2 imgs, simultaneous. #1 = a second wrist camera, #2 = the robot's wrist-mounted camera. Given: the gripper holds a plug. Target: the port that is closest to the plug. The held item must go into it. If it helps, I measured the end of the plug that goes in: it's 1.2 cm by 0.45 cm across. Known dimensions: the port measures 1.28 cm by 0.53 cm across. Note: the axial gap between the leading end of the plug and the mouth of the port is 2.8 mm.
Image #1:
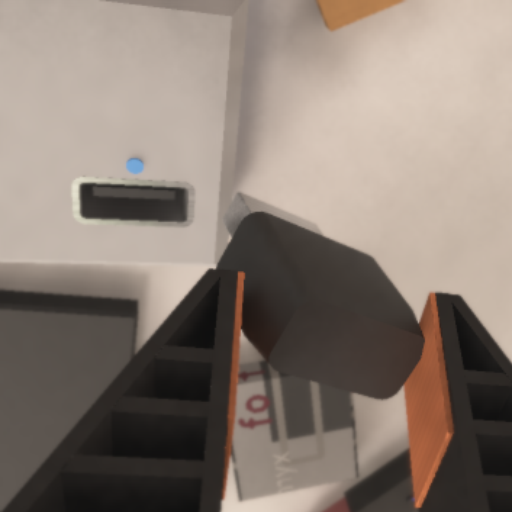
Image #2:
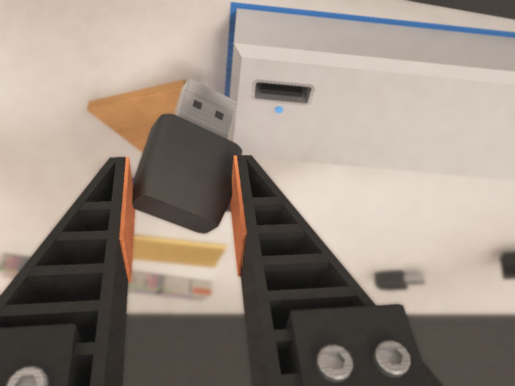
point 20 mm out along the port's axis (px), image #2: (282, 161)
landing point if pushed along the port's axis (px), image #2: (211, 85)
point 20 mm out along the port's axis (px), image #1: (138, 304)
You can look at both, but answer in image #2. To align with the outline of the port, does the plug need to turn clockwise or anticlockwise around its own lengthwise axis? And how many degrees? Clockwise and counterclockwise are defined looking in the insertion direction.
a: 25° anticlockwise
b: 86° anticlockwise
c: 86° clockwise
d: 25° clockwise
a
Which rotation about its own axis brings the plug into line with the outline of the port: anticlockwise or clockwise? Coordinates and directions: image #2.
anticlockwise
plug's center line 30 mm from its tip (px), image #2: (175, 213)
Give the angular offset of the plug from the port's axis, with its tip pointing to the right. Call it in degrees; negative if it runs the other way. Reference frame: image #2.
8
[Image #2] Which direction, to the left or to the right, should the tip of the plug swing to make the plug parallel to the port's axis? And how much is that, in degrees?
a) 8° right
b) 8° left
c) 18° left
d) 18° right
b
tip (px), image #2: (210, 94)
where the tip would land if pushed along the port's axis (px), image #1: (267, 209)
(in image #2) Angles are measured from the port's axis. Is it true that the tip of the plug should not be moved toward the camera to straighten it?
Yes
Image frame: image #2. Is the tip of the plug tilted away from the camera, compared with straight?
No
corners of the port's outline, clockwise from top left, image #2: (256, 81), (312, 87), (307, 103), (253, 98)
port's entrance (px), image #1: (134, 202)
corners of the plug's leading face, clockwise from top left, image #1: (237, 190), (316, 223), (300, 251), (220, 220)
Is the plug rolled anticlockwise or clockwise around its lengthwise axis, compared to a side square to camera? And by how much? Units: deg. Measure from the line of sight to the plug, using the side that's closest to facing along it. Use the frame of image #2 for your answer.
clockwise, 15°
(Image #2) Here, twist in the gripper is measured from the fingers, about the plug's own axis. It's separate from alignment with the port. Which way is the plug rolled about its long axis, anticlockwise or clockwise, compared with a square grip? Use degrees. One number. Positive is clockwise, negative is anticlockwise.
23
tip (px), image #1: (270, 222)
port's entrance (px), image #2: (282, 92)
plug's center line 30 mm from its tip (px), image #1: (349, 350)
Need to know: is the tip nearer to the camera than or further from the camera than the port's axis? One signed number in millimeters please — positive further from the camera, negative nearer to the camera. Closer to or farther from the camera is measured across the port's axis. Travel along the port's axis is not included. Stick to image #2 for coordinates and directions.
-0.9
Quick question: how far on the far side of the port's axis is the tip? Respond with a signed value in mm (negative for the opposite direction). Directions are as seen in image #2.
-0.9
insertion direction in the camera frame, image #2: [0.04, -0.83, 0.56]
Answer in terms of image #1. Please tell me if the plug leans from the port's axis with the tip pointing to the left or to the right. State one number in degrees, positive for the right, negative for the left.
-9
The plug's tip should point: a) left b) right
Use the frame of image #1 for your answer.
b
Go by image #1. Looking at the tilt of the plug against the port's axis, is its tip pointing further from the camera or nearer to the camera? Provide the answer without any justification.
further
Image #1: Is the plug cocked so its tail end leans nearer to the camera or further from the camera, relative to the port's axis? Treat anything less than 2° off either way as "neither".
nearer
